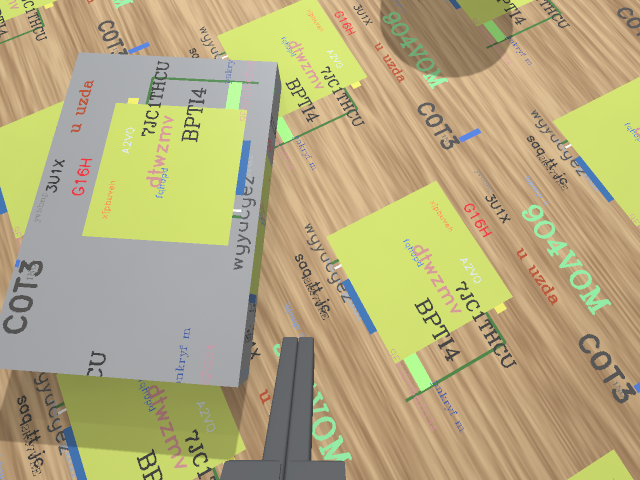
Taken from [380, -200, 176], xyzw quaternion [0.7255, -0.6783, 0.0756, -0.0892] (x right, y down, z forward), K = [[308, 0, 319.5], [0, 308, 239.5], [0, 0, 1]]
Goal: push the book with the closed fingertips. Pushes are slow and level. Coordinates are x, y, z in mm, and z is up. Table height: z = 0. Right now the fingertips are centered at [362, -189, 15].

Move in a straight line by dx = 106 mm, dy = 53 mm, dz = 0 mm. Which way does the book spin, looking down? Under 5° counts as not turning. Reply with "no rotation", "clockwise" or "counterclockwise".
counterclockwise

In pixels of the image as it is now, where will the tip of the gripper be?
[223, 149]

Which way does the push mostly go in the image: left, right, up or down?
up

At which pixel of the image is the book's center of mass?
[157, 203]

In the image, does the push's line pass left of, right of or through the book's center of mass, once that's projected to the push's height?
Right of it

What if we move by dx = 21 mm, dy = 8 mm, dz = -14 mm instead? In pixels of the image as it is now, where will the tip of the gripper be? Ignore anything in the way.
[289, 305]

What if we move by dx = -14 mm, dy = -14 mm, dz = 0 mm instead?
[326, 382]
